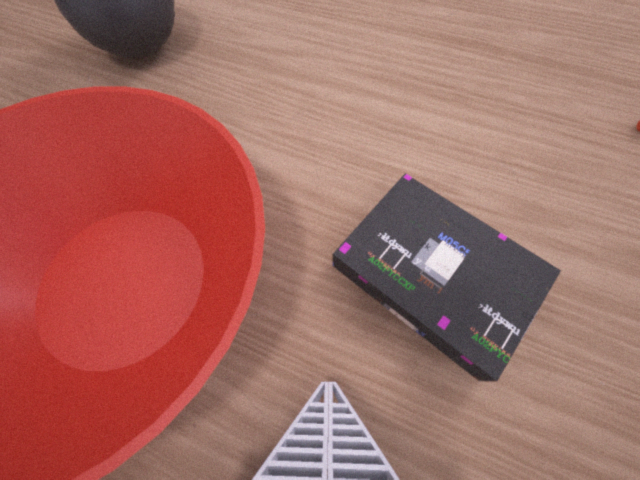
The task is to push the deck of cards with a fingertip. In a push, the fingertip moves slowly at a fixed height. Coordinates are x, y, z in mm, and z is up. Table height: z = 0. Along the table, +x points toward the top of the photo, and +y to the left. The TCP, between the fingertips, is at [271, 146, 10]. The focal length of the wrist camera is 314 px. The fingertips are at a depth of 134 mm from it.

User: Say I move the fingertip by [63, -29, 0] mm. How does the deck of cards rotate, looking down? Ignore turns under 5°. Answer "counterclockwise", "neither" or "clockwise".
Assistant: clockwise
